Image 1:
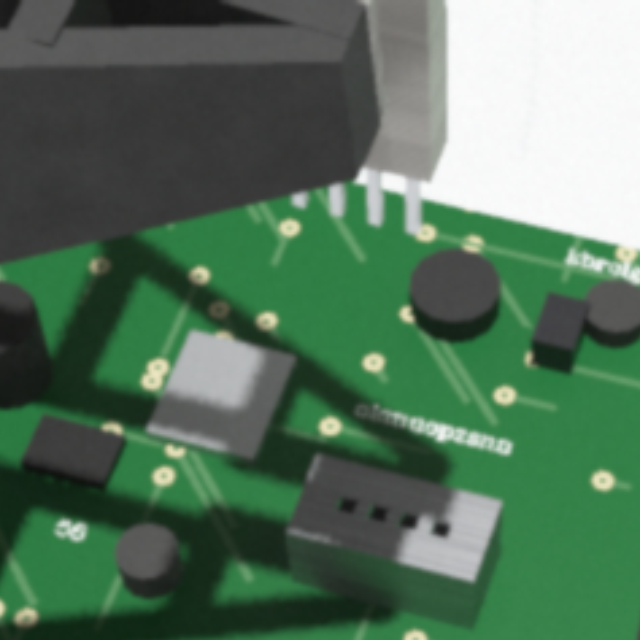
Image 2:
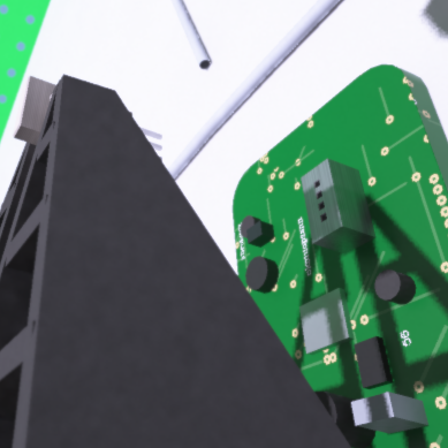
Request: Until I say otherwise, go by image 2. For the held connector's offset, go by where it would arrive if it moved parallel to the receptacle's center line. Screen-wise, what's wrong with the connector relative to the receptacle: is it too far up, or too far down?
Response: It's too far down on the screen.
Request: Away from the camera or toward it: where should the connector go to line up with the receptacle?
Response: Away from it
